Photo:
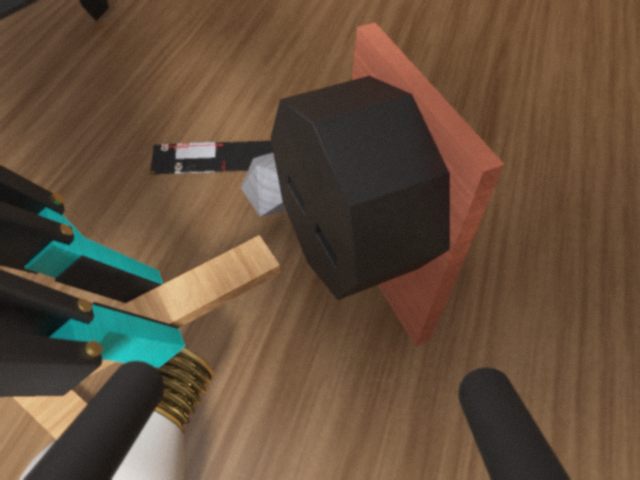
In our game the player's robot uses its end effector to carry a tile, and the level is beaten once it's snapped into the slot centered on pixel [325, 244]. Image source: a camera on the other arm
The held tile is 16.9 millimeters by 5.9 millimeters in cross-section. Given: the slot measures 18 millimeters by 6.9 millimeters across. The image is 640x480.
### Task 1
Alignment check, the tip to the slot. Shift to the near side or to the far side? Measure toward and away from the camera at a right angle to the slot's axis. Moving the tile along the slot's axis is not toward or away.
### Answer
near side
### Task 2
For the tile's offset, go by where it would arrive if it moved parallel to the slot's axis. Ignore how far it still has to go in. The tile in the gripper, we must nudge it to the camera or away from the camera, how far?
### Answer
To the camera, 18.1 mm.
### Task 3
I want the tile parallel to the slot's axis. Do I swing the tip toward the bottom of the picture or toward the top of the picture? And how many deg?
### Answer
down, 8°
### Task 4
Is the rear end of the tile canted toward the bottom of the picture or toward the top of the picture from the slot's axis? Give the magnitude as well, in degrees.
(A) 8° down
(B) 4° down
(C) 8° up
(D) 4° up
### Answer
A
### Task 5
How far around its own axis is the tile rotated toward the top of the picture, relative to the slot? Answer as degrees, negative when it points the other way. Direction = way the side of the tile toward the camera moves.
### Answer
1
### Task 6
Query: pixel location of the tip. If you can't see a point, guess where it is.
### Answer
[270, 253]
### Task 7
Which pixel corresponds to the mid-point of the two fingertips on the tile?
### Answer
[158, 316]
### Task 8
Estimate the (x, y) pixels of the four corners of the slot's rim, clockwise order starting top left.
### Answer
[315, 221], [336, 257], [335, 267], [315, 233]
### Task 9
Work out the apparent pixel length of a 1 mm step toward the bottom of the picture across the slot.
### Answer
2.6
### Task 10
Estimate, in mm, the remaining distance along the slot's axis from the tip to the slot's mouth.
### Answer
17.4 mm
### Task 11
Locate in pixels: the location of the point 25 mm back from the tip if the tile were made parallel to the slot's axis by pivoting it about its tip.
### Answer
[210, 274]
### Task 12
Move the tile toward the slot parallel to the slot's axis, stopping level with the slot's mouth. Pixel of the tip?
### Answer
[310, 239]
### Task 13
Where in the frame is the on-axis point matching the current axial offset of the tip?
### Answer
[282, 259]
